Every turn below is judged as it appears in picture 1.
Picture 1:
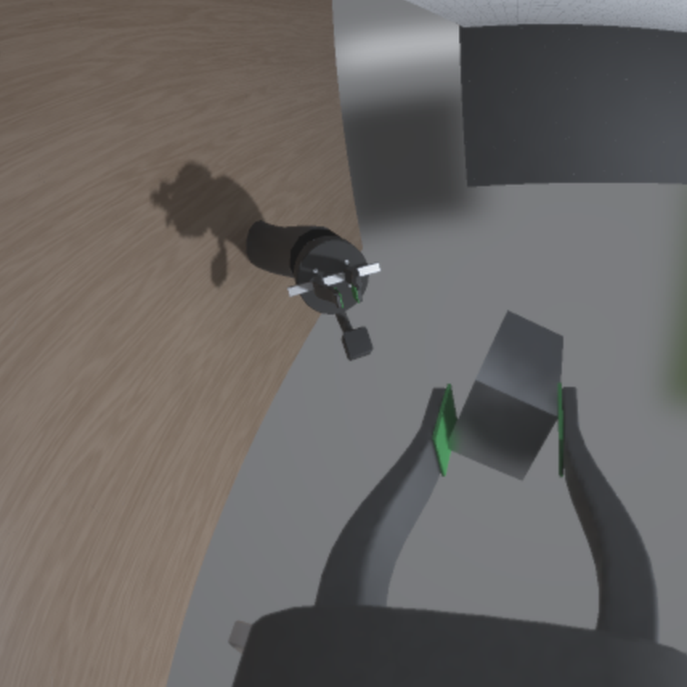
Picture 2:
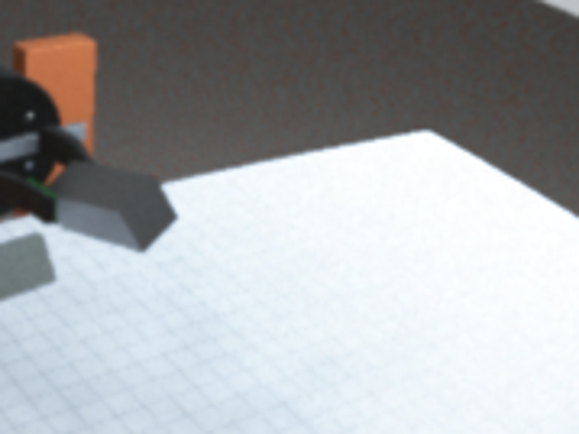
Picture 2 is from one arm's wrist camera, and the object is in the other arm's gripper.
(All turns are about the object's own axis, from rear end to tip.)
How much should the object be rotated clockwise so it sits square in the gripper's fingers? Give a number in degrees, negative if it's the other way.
-27
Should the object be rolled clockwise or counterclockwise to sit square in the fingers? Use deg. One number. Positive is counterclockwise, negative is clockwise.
+27
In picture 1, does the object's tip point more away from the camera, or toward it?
Away
